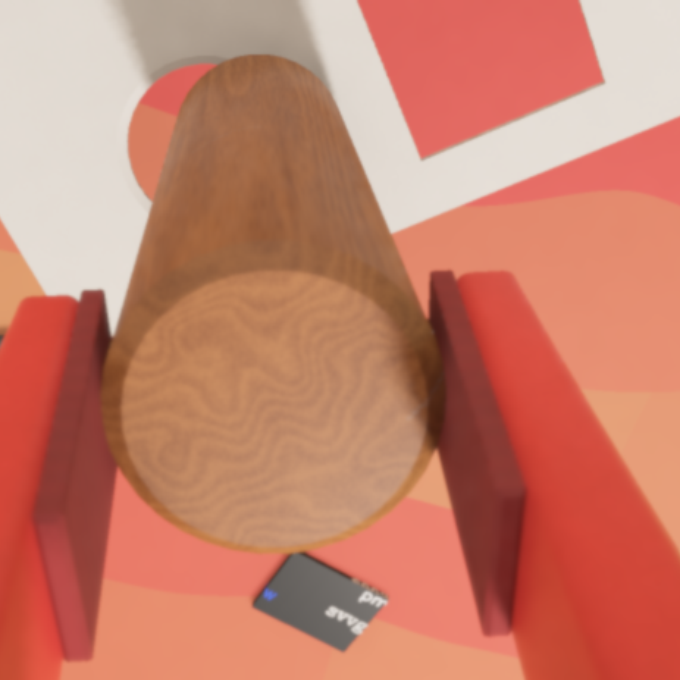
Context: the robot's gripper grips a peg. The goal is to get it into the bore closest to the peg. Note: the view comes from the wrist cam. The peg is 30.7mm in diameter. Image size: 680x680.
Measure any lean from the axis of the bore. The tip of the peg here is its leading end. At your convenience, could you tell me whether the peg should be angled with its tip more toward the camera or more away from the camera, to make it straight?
Toward
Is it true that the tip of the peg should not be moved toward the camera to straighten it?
No
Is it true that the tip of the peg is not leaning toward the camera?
Yes
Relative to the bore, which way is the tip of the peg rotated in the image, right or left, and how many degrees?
Left, 2.9 degrees
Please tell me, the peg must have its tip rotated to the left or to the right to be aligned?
To the right.
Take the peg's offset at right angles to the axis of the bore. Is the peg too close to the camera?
Yes.
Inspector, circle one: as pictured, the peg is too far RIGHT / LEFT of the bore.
Right
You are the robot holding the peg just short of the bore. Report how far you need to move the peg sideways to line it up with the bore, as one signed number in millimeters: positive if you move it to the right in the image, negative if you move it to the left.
-8 mm
